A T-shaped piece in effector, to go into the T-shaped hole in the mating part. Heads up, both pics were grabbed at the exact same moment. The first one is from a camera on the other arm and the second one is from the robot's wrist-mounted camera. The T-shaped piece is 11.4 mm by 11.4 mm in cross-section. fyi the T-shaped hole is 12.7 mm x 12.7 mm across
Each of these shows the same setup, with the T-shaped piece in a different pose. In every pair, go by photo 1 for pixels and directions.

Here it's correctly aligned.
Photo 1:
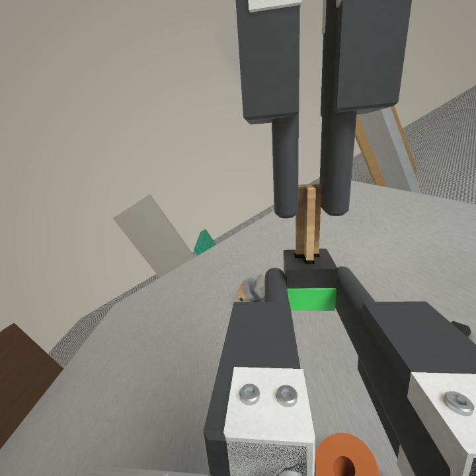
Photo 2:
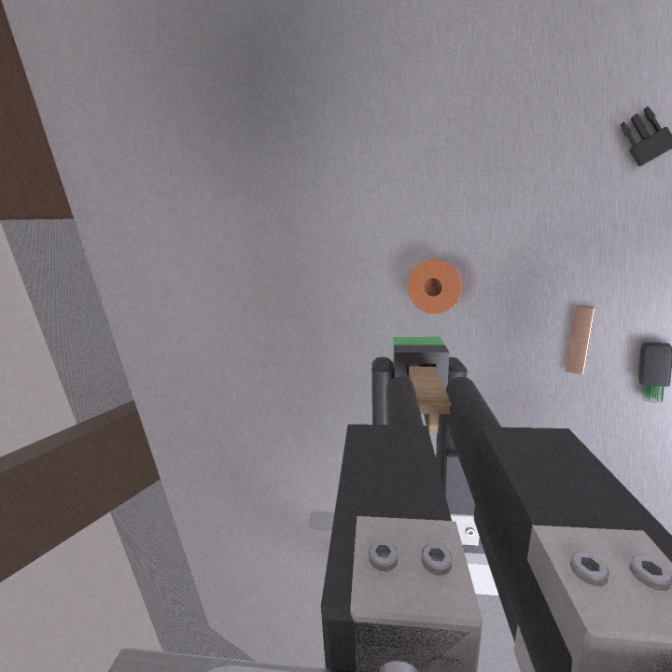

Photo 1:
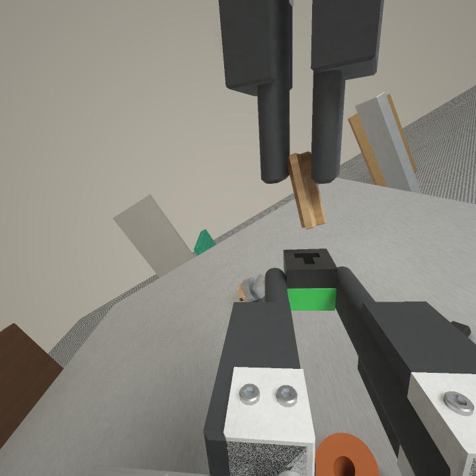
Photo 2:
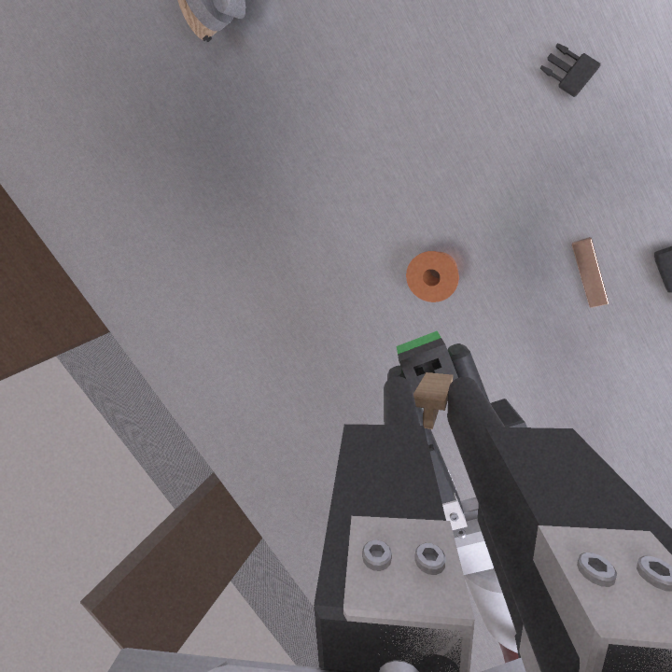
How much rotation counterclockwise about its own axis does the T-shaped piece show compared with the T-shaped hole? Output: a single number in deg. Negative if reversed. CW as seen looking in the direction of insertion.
-22
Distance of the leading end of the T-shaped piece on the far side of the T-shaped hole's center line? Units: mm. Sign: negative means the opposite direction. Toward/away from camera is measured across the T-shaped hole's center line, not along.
1
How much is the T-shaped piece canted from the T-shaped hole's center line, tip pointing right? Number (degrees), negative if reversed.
14
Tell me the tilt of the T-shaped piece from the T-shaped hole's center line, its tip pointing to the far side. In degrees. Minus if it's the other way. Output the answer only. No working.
-12
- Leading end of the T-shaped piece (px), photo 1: (312, 226)
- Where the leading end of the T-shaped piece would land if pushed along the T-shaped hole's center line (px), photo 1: (311, 257)
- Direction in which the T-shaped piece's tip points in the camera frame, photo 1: [0.25, 0.96, 0.10]

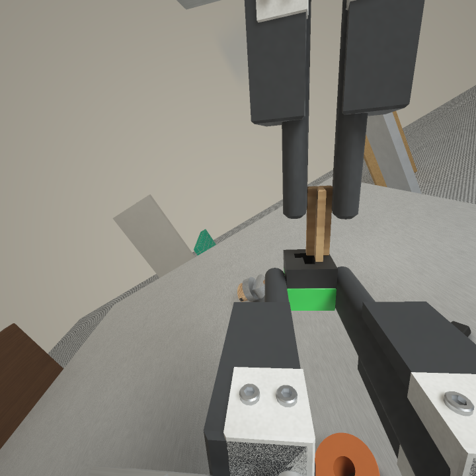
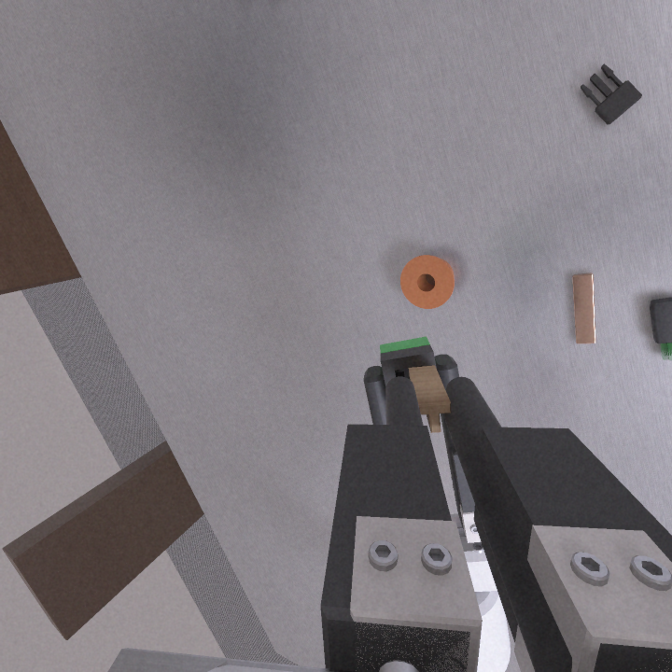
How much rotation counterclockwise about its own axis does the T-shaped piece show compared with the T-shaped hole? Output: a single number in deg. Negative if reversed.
-5
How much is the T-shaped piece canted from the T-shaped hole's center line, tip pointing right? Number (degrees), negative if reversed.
0
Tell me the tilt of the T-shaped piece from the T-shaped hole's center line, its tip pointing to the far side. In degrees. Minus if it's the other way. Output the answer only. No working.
0
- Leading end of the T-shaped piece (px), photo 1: (318, 257)
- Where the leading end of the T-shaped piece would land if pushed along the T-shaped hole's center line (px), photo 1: (318, 257)
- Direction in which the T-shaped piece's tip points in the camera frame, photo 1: [0.08, 0.93, 0.35]

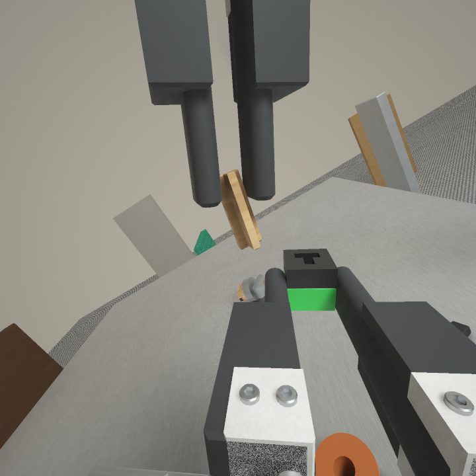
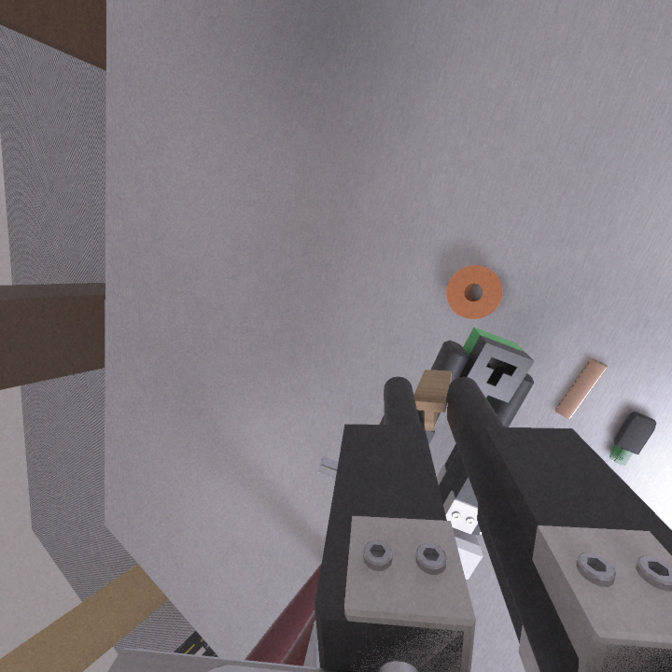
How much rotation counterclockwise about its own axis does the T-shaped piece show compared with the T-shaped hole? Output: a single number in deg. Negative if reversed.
25
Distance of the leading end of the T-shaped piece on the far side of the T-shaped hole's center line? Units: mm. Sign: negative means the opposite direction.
-11
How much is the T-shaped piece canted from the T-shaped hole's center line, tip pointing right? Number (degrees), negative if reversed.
15
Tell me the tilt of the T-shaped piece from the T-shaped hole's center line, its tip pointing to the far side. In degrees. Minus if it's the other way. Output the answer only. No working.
0
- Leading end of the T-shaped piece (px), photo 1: (253, 246)
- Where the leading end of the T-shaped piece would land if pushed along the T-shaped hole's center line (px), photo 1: (254, 268)
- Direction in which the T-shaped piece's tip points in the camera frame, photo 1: [0.33, 0.89, 0.30]

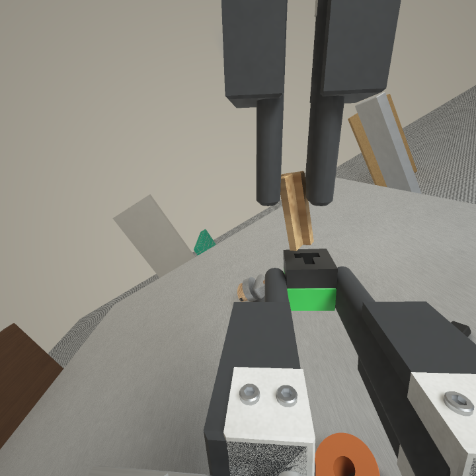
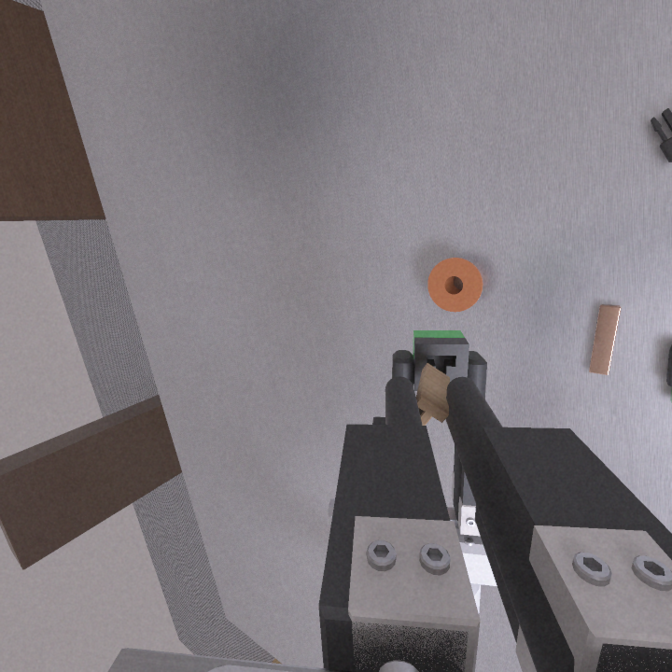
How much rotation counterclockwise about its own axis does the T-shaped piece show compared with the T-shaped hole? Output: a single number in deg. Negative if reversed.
-32
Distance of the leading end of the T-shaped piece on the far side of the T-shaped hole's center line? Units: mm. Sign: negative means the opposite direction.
-3
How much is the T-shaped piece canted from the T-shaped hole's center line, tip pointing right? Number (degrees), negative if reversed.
8
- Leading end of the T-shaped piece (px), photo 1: (298, 246)
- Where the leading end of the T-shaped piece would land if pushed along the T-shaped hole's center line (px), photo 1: (298, 260)
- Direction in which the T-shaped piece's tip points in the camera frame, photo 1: [0.22, 0.92, 0.32]
